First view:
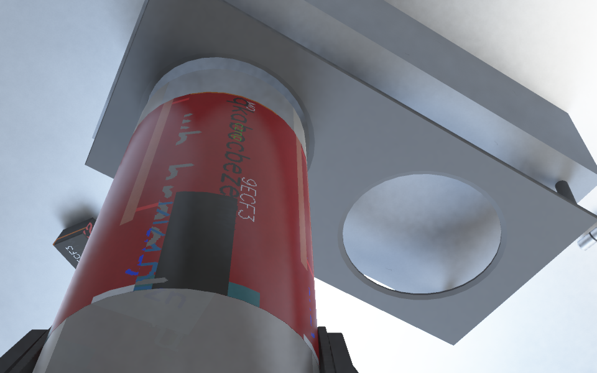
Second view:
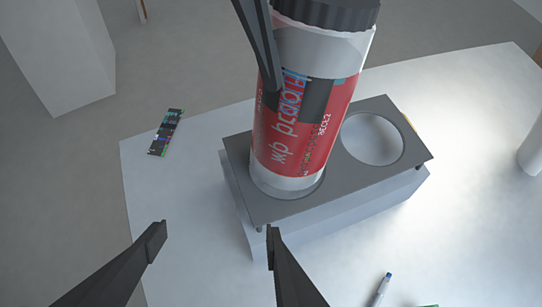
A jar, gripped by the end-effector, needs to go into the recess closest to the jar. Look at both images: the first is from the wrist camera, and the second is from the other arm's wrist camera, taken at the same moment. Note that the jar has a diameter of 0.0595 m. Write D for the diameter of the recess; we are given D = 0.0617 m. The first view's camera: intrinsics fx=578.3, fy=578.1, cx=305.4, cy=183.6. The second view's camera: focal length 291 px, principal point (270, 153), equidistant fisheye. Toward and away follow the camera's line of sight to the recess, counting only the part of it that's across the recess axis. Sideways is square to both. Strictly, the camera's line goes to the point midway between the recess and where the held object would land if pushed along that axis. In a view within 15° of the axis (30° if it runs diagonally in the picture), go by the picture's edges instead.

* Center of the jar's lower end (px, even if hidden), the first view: (222, 143)
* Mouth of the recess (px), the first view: (225, 138)
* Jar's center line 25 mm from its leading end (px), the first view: (216, 183)
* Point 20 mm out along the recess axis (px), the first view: (212, 167)
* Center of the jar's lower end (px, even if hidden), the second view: (286, 161)
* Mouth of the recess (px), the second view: (286, 164)
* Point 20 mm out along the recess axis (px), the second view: (288, 150)
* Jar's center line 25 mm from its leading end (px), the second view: (291, 140)
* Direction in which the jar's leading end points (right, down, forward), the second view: [-0.11, 0.65, 0.76]
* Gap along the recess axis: 5 mm
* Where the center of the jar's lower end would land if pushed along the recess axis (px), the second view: (286, 164)
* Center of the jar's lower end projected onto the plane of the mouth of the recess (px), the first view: (225, 137)

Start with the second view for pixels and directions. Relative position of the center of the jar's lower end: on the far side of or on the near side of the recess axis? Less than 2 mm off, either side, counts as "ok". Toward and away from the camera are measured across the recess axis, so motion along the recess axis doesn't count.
ok

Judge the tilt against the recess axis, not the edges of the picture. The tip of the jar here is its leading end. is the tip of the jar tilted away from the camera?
no

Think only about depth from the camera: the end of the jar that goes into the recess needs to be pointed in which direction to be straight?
Away from the camera
